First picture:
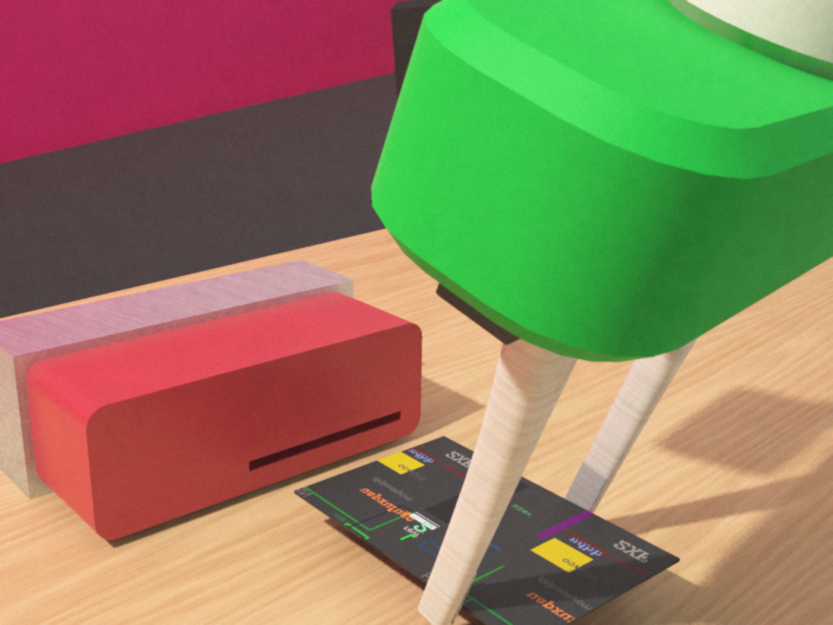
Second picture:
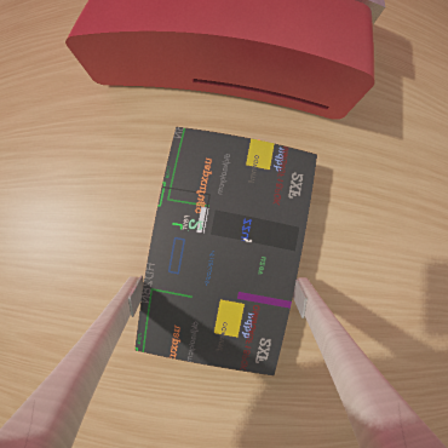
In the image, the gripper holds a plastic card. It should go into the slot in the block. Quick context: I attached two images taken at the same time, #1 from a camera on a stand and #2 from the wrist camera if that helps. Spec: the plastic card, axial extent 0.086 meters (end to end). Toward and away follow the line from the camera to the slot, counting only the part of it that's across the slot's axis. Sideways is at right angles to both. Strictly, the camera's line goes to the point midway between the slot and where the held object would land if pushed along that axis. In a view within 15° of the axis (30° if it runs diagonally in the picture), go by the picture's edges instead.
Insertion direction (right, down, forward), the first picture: [-0.65, -0.26, 0.72]
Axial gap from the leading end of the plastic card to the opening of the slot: 24 mm
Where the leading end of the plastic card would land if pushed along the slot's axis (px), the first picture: (324, 434)
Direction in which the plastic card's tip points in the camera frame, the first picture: [-0.65, -0.26, 0.72]
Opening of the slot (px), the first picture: (329, 439)
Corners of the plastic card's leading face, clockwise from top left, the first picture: (298, 488), (439, 436), (439, 439), (298, 491)
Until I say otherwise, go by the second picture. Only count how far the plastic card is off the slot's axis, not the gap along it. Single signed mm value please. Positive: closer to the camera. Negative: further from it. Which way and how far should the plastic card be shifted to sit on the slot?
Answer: -2
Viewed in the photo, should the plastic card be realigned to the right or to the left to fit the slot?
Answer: Right
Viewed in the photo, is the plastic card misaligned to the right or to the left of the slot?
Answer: Left
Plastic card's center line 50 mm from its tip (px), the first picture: (496, 535)
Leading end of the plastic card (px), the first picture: (372, 462)
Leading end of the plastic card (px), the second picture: (247, 137)
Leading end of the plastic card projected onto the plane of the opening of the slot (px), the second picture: (257, 87)
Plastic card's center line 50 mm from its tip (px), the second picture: (222, 269)
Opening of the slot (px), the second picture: (261, 91)
